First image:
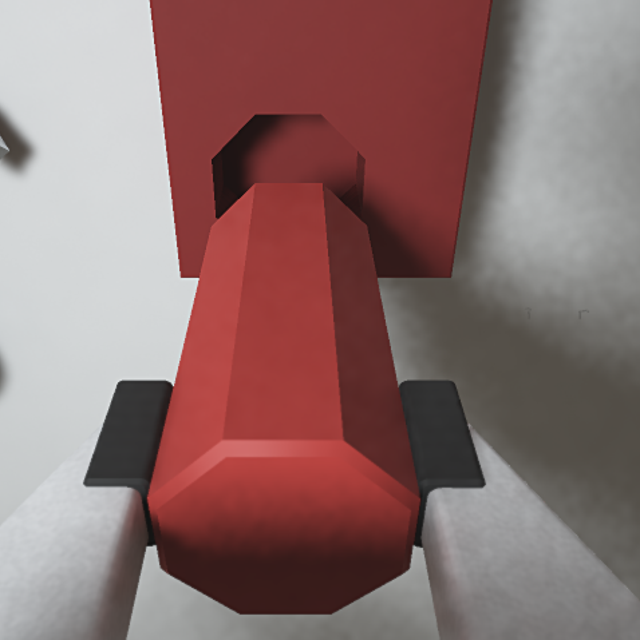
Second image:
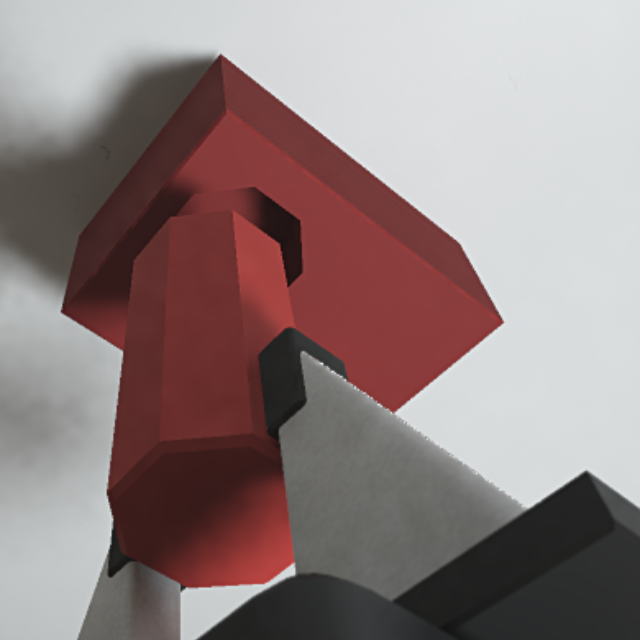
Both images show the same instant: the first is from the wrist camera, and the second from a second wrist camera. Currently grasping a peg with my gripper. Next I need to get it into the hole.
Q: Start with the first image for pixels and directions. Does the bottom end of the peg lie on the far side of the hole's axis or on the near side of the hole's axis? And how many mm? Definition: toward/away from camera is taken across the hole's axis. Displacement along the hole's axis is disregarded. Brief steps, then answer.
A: The first image: leading end at (289, 251), hole at (288, 189)
The second image: leading end at (209, 275), hole at (230, 255)
Let g be the gap along the axis, d the offset away from the first image's camera, and s the offset to the right in the first image
s ≈ 0.4 mm
In the first image it looks 12.6 mm out along the axis: 0.39 g + 0.92 d = 12.6
In the second image it looks 3.9 mm out along the axis: 0.48 g - 0.62 d + 0.62 s = 3.9
Solving: g = 16.3 mm, d = 6.8 mm
Answer: 6.8 mm to the far side

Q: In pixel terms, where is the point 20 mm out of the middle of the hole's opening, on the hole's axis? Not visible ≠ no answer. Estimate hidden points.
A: (287, 229)

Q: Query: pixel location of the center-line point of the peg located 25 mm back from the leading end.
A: (288, 319)

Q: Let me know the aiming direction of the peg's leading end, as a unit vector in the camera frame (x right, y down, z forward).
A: [0.01, -0.56, 0.83]

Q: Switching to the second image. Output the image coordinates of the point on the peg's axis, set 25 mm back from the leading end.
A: (211, 340)

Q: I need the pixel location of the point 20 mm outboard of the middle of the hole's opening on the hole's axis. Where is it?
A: (234, 299)

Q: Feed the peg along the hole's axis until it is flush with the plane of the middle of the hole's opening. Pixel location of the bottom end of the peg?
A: (207, 240)

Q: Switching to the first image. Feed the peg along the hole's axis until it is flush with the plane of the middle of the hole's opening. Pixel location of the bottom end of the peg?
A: (289, 216)
